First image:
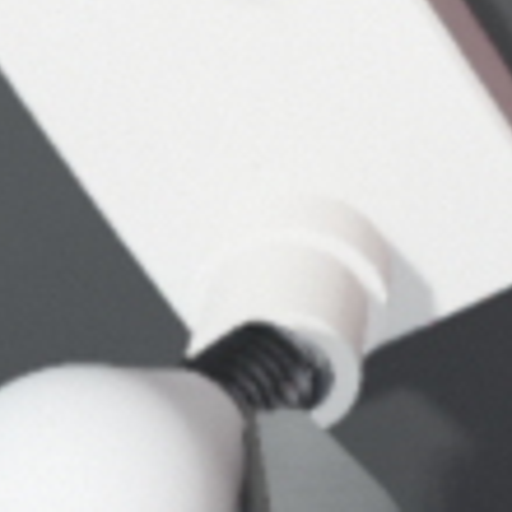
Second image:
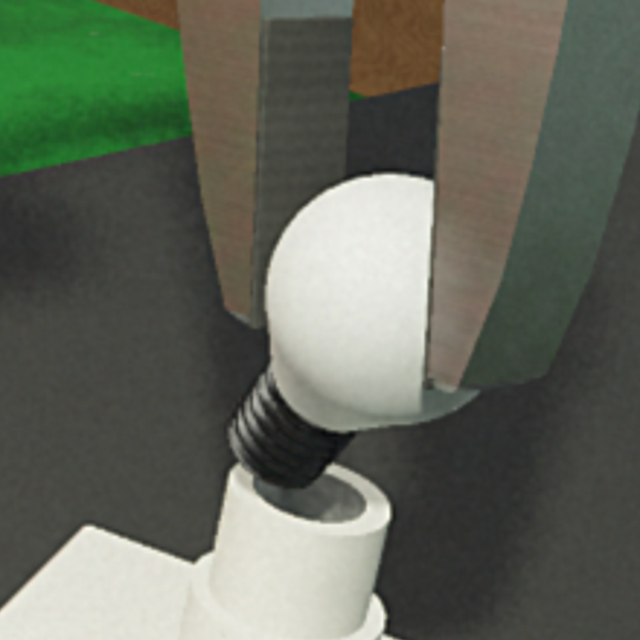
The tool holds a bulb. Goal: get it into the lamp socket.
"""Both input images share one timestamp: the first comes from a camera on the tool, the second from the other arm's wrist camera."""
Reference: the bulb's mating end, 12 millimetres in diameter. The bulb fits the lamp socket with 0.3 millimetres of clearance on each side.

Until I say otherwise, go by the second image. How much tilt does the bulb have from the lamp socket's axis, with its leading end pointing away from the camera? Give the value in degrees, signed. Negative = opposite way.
22

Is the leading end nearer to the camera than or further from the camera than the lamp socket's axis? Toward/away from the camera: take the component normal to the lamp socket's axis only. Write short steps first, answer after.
The second image: leading end at (273, 446), lamp socket at (309, 494)
The first image: leading end at (275, 367), lamp socket at (271, 375)
Let g be the gap along the axis, d the offset away from the second image's camera, and s the offset to the right in the second image
s ≈ -4.9 mm
In the second image it looks 4.0 mm out along the axis: 0.89 g + 0.45 d = 4.0
In the first image it looks 0.2 mm across the axis (right is positive): 0.8 d - 0.6 s = 0.2
Solving: g = 6.2 mm, d = -3.4 mm
Answer: Nearer

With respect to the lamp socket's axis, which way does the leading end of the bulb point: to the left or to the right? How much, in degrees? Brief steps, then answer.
Leading end at (273, 446)
30 mm back along its center line: (406, 280)
If it were straight, that would be at (327, 190)
The difference has a component of 95.8 px to the right
At about 10.0 px/mm, that's 95.8 / 10.0 = 9.6 mm
Its tail end leans asin(9.6 / 30) = 19° that way, so its leading end points to the left
Answer: 19° left
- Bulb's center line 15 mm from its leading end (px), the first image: (176, 439)
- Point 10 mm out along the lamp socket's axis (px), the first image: (258, 434)
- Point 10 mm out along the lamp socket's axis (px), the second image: (327, 412)
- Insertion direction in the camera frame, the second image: [-0.14, 0.94, 0.31]
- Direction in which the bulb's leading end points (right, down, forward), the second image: [-0.34, 0.66, 0.67]
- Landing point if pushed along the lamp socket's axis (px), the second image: (262, 497)
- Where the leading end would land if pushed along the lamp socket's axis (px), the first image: (283, 332)

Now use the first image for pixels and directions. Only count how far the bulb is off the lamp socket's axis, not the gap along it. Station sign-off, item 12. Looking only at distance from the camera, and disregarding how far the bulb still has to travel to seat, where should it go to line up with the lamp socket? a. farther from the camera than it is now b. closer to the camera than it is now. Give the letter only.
a

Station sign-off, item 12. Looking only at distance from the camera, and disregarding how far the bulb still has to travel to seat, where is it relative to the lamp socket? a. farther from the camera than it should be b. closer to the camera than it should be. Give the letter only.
b
